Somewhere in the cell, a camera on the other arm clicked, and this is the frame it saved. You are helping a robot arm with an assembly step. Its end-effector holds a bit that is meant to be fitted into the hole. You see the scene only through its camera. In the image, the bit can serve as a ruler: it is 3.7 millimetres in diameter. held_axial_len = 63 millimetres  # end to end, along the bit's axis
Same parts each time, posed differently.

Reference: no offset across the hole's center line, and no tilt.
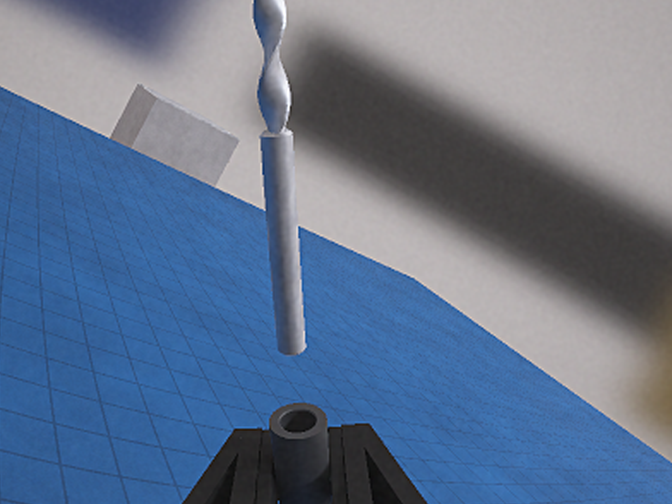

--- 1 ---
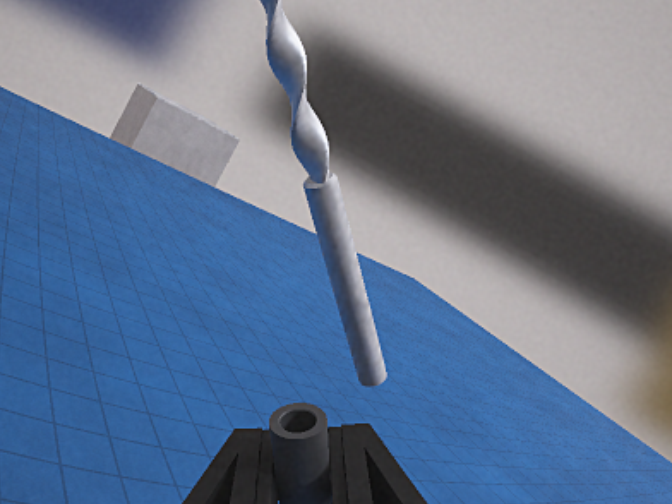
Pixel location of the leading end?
(373,378)
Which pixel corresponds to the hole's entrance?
(297,420)
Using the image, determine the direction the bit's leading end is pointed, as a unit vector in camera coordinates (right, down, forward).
[0.23, 0.88, 0.42]

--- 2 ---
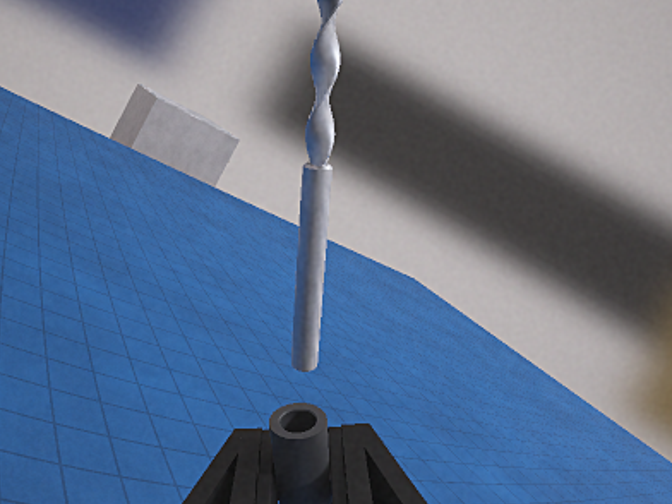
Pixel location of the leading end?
(304,366)
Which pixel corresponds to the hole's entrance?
(297,420)
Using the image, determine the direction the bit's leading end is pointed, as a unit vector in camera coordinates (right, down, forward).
[-0.07, 0.96, 0.25]

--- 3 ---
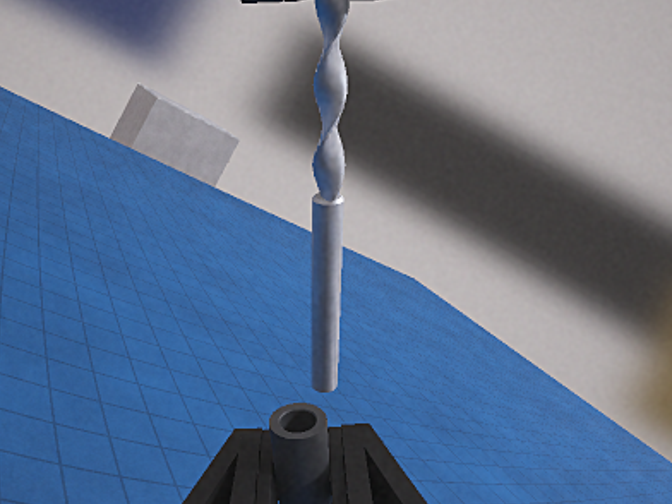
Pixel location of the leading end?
(324,385)
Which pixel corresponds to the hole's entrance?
(297,420)
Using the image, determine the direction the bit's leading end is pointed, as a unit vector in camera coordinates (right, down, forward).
[-0.02, 0.91, 0.41]
